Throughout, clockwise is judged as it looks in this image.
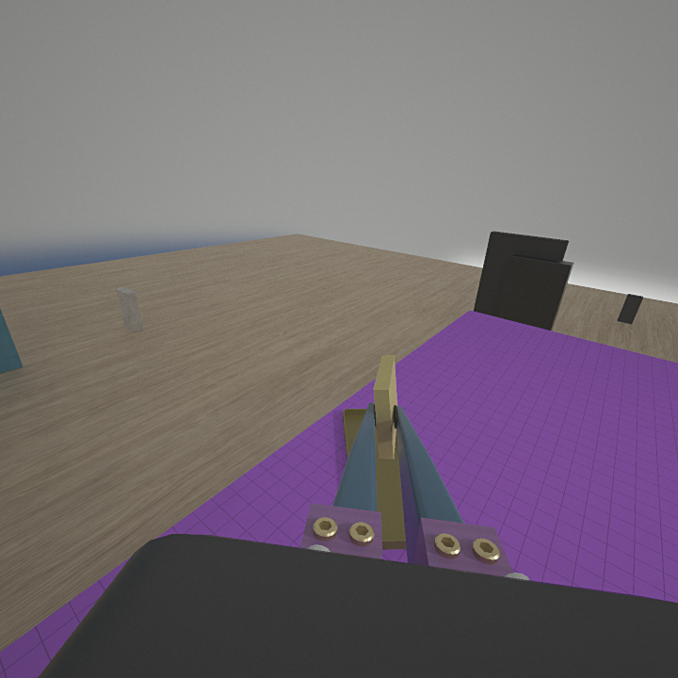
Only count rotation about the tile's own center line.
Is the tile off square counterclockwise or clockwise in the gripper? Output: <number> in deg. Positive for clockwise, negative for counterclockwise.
-10

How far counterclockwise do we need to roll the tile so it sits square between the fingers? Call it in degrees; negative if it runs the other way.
-10
